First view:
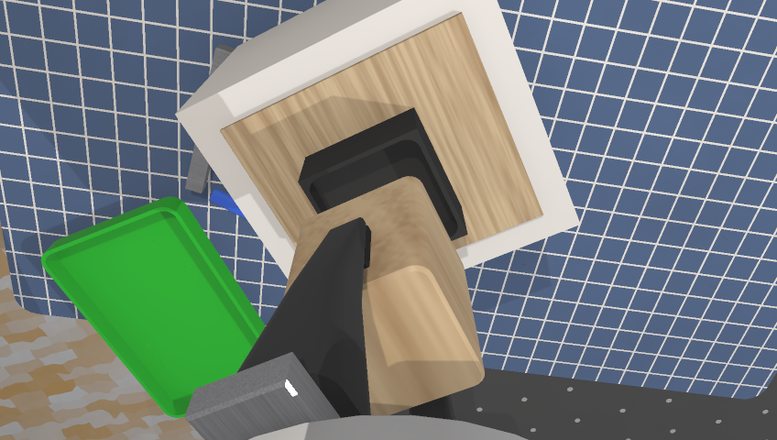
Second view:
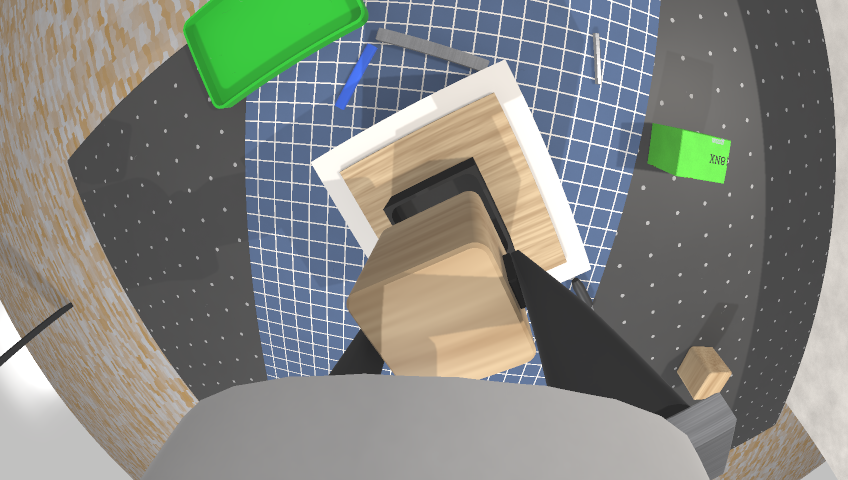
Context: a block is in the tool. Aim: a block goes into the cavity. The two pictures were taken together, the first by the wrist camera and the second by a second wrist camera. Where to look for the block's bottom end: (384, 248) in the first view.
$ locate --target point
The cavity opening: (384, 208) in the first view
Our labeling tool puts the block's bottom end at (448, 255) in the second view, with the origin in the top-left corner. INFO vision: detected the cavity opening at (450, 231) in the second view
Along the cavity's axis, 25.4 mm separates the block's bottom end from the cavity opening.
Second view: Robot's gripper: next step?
It's lined up and straight, so push it straight in.
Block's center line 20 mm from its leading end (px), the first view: (383, 286)
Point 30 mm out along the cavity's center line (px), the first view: (384, 256)
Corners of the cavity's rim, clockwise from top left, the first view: (304, 184), (414, 134), (462, 232), (359, 274)
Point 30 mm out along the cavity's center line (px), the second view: (449, 261)
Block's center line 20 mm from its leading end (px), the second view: (447, 281)
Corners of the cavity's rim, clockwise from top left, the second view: (387, 211), (473, 169), (511, 251), (430, 285)
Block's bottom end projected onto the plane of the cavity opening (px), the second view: (450, 231)
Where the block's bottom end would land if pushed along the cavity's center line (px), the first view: (384, 209)
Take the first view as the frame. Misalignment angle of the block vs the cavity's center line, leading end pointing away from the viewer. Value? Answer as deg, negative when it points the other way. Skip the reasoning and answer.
0
